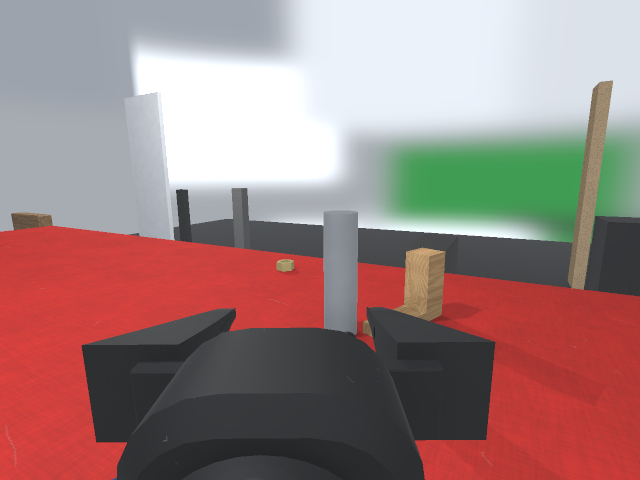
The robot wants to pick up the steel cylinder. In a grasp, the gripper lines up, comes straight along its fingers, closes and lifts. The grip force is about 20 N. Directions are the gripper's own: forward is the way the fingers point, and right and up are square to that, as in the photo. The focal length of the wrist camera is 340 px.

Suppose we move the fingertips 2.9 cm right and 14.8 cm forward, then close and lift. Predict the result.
It slips out as the fingers close.

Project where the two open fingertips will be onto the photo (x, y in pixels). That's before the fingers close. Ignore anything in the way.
(307, 247) and (376, 247)
